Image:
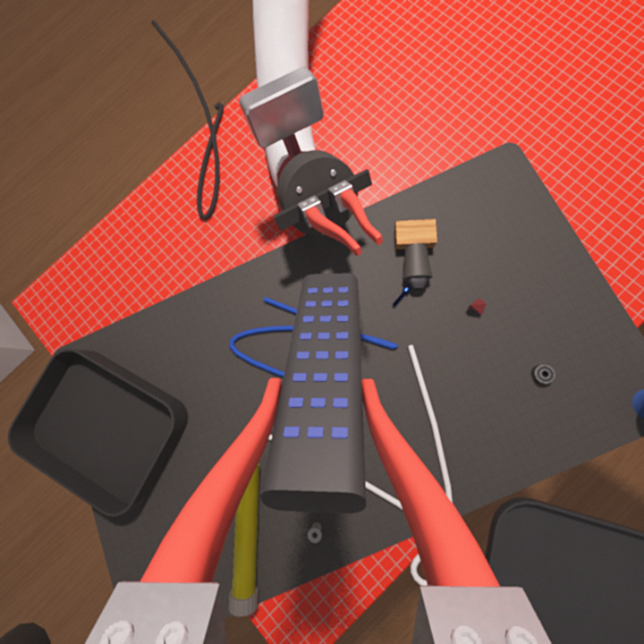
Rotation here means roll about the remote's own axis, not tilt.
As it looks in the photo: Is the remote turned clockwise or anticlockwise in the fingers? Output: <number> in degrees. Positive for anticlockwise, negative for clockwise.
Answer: +5

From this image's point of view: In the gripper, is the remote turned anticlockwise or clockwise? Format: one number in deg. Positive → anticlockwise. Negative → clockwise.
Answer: +5

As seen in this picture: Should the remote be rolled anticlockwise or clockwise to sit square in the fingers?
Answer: clockwise

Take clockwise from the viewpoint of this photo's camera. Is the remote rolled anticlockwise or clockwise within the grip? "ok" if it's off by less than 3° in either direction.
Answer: anticlockwise
